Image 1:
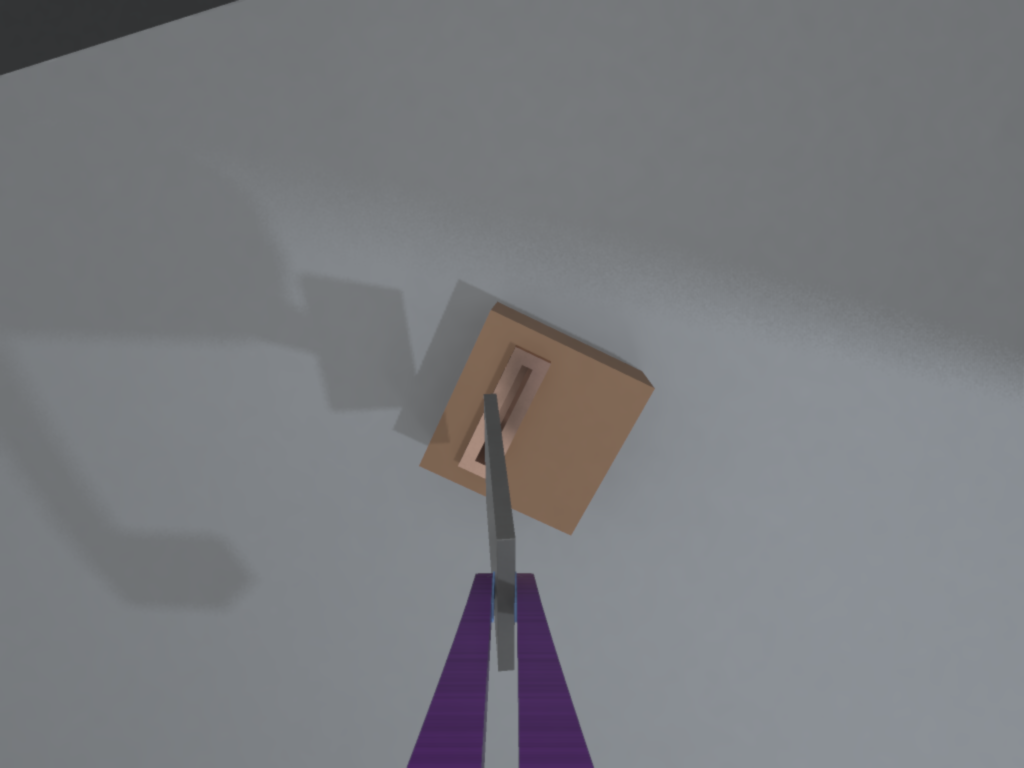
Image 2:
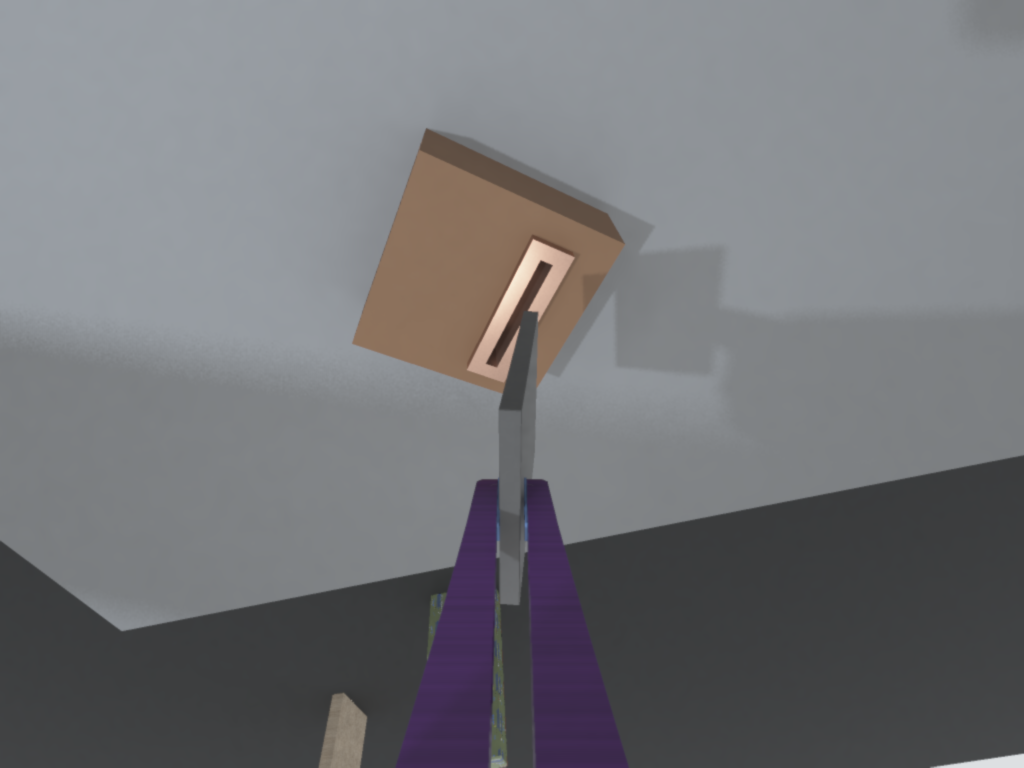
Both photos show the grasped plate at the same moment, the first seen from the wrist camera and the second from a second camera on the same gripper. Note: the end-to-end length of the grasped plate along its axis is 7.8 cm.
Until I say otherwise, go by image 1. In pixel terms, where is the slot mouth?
(503, 416)
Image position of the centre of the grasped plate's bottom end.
(491, 451)
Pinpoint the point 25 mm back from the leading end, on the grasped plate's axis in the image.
(494, 490)
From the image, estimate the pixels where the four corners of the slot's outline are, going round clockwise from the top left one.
(522, 364), (532, 369), (485, 465), (474, 460)
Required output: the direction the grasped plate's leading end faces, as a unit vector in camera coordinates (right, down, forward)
[-0.09, -0.47, 0.88]
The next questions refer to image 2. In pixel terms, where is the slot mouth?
(517, 317)
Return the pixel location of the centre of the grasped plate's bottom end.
(529, 384)
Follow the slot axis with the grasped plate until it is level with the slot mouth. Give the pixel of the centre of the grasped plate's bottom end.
(520, 318)
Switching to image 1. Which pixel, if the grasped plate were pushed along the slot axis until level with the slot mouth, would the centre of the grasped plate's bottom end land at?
(500, 415)
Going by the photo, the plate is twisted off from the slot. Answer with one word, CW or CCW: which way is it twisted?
CCW
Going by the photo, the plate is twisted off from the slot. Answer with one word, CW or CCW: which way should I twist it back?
CW
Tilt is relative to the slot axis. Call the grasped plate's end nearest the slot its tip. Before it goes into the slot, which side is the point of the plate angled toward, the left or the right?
It's angled toward the left.
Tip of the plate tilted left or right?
Left
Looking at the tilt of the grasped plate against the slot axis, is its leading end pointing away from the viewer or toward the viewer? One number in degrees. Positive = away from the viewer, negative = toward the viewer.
-11.4
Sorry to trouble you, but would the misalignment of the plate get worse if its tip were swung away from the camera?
No
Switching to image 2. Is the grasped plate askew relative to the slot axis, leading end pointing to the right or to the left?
Right
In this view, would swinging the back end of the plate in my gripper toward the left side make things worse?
Yes
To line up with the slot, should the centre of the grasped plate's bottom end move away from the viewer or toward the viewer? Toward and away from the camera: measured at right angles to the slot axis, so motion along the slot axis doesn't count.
Toward
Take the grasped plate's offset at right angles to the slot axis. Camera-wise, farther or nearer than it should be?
Farther
